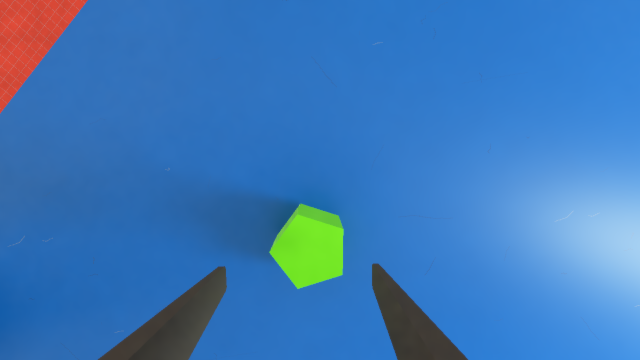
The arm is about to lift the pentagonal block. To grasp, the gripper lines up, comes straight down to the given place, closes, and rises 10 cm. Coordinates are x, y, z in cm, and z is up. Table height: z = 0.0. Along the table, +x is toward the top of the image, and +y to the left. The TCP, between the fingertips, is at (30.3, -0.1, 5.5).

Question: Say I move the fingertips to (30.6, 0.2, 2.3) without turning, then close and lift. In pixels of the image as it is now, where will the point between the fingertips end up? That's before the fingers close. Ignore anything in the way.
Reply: (297, 247)

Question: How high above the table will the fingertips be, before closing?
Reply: 2.3 cm

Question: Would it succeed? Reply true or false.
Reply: true

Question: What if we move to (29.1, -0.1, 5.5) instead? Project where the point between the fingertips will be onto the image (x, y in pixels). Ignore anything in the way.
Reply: (299, 297)

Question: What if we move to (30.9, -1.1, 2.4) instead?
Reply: (316, 243)

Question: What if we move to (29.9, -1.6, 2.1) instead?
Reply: (324, 256)

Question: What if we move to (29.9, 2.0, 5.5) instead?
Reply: (260, 282)

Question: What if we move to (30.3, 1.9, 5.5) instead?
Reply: (262, 276)

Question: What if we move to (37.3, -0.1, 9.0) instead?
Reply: (291, 143)

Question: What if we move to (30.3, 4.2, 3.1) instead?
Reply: (234, 257)

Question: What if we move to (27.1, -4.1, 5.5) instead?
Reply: (371, 330)
